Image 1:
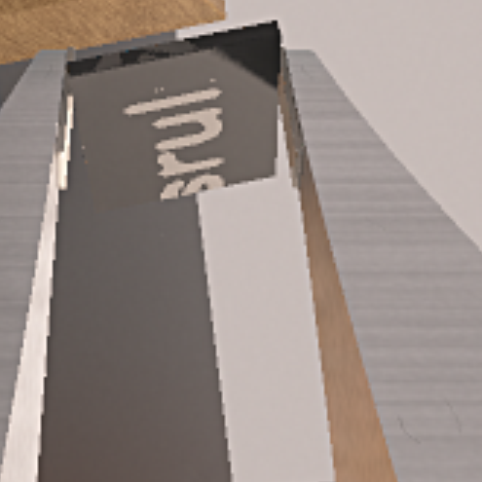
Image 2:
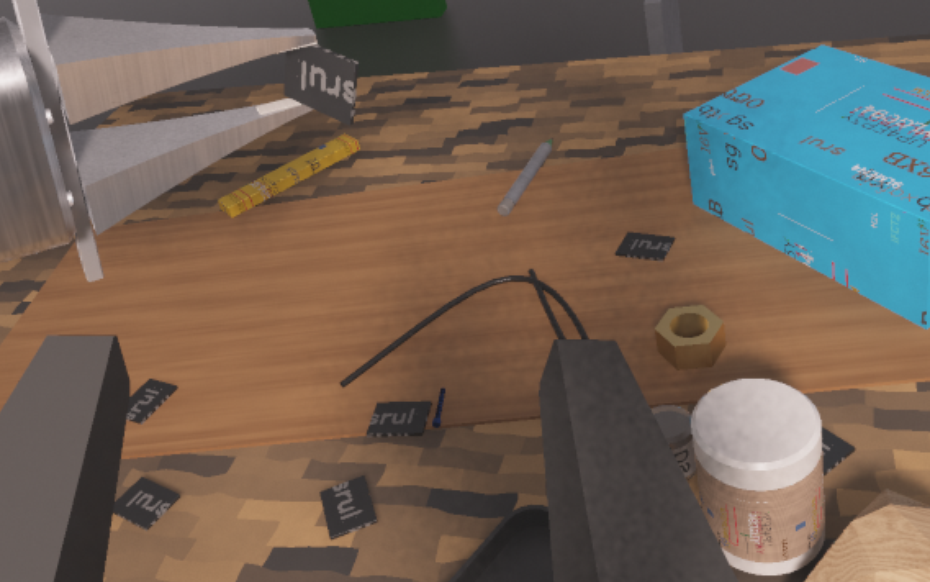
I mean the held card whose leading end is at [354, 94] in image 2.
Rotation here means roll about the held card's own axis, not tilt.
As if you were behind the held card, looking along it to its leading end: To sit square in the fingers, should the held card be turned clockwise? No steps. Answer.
yes
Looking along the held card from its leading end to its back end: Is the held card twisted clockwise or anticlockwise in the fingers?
clockwise
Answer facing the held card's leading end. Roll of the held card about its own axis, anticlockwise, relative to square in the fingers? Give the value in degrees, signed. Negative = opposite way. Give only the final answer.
-11
